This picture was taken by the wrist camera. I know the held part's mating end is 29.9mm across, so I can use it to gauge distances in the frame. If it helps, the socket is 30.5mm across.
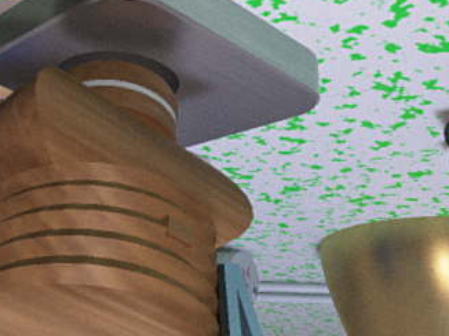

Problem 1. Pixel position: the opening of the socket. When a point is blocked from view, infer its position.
(117, 80)
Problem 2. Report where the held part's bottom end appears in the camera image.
(113, 102)
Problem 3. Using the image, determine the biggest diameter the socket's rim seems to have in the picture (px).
123
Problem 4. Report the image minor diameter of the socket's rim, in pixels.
54
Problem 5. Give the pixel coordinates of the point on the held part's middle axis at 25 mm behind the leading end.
(102, 195)
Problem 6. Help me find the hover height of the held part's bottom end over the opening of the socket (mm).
9
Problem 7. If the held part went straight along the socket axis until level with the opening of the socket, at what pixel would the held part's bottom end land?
(117, 69)
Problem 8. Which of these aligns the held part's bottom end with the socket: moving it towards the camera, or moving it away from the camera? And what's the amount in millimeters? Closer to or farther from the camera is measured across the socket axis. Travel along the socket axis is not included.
6 mm away
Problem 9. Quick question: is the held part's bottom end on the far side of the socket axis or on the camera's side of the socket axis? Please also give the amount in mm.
6 mm to the camera's side
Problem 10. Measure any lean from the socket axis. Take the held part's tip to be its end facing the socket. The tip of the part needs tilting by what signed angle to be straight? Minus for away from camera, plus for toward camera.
+17°
